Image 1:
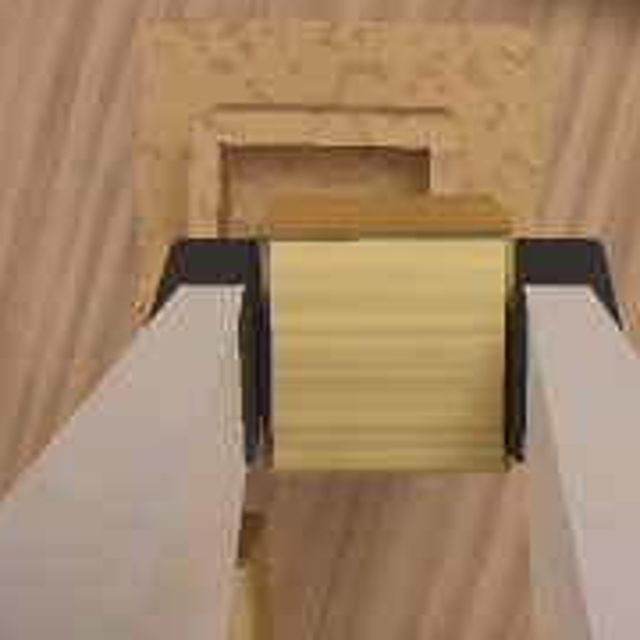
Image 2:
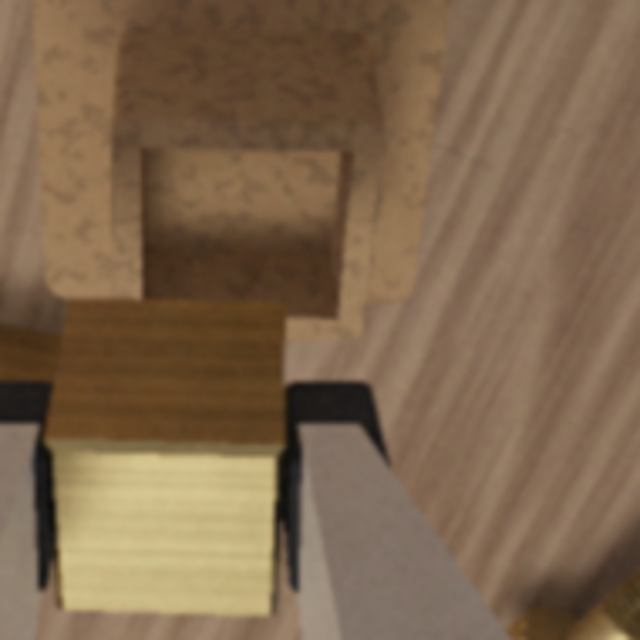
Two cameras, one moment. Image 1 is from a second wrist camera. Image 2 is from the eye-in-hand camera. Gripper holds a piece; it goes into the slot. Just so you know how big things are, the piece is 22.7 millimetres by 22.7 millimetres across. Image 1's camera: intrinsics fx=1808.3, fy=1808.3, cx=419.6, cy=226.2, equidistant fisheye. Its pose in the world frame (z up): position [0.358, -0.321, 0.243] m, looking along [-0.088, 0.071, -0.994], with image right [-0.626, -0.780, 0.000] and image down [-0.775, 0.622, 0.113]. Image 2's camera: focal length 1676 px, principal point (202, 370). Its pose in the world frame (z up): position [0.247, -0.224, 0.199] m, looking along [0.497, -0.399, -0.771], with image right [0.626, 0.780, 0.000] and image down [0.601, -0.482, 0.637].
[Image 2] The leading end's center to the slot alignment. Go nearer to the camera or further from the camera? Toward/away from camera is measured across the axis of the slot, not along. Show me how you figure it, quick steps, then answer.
Leading end at (178, 379), slot at (244, 237)
Gap along the axis ≈ 29.6 mm
Pushed straight in, it lands at (181, 225)
Its miss has a component of 11.9 px nearer to the camera
Scale that way ≈ 6.67 px/mm
Offset = 11.9 / 6.67 = 1.8 mm
So: Further

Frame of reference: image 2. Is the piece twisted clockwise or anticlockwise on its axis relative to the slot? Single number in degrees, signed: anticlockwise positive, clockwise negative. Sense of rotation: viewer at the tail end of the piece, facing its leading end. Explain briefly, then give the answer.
Across its leading end, its midline runs from (83, 377) to (274, 382)
Matched to the slot, that would run from (83, 375) to (273, 384)
So it's rolled about 1° anticlockwise
So: +1
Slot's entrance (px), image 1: (322, 250)
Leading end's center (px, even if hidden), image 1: (382, 302)
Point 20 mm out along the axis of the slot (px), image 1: (312, 273)
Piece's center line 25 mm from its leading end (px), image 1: (388, 355)
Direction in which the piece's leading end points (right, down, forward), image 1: [-0.04, -0.15, 0.99]
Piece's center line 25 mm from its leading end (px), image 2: (165, 536)
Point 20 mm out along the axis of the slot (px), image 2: (247, 337)
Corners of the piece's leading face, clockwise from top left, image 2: (79, 299), (276, 304), (271, 455), (87, 450)
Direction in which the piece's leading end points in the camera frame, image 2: [0.04, -0.61, 0.79]
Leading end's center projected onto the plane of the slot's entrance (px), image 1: (387, 264)

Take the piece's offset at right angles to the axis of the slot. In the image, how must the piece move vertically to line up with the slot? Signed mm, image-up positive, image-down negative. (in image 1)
+1.7 mm

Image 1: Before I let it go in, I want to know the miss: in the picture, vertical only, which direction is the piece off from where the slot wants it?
Down

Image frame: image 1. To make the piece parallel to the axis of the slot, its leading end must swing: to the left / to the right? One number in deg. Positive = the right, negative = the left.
+2

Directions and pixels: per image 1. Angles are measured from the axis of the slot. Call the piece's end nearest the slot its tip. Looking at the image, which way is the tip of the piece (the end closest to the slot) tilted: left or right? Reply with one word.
left
